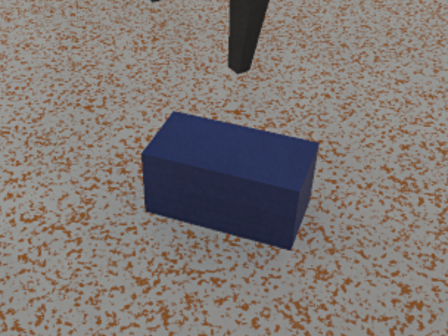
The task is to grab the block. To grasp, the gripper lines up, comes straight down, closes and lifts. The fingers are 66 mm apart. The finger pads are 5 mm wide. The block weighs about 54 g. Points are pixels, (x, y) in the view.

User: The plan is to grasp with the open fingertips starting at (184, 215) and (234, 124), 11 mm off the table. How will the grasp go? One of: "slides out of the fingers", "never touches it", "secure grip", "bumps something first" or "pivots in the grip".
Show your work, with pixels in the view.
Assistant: Way in: clear.
The fingers overlap it by 19 mm from their tips.
Width at the pads: 32 mm
Once gripped, the pads press on it about 5° from head-on.
Weight: about 54 g
Center of mass: (229, 178), 11 mm horizontally from the middle of where it's gripped
The pads can hold that.
Answer: secure grip
